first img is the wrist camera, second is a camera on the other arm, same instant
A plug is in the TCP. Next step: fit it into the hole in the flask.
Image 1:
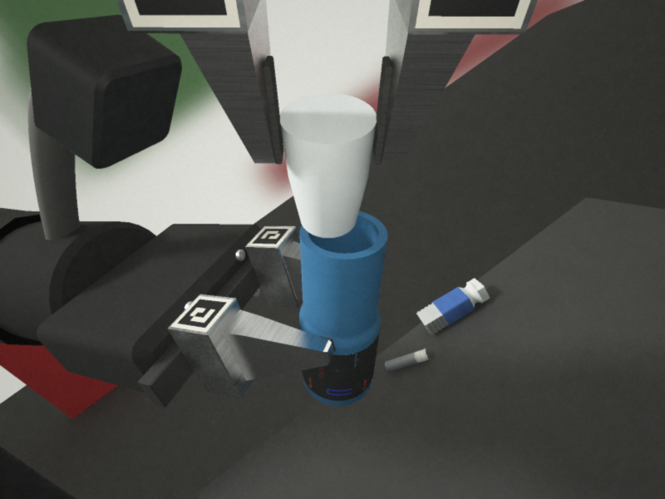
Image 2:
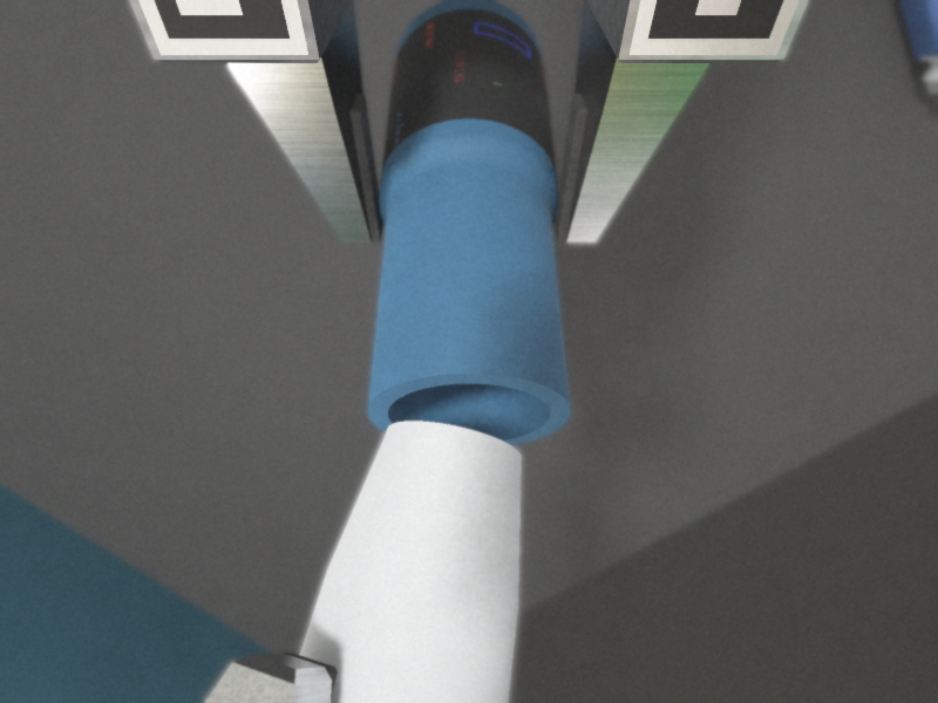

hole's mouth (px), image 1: [343, 231]
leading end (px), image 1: [328, 217]
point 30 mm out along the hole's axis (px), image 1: [347, 134]
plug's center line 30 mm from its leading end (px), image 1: [328, 125]
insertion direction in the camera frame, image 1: [-0.02, 0.79, 0.61]
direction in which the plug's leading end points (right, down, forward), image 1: [-0.01, 0.65, 0.76]
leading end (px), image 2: [454, 445]
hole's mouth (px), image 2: [469, 417]
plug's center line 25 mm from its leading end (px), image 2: [402, 682]
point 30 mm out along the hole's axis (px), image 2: [469, 683]
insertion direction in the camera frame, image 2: [0.00, -0.88, 0.48]
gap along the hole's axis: 5 mm
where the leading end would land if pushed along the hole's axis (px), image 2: [454, 405]
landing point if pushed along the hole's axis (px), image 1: [328, 231]

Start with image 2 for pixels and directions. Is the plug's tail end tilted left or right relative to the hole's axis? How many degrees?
left, 11°

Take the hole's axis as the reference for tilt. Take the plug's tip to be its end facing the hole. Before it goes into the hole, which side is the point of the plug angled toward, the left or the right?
It's angled toward the right.

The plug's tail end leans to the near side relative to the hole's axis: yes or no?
no

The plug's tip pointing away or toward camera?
toward

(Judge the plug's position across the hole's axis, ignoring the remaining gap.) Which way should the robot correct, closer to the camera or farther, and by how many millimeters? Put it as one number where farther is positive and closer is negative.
+4 mm

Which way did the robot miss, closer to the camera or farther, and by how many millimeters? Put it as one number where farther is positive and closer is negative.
-4 mm

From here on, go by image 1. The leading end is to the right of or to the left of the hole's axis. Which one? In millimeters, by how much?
left, 5 mm
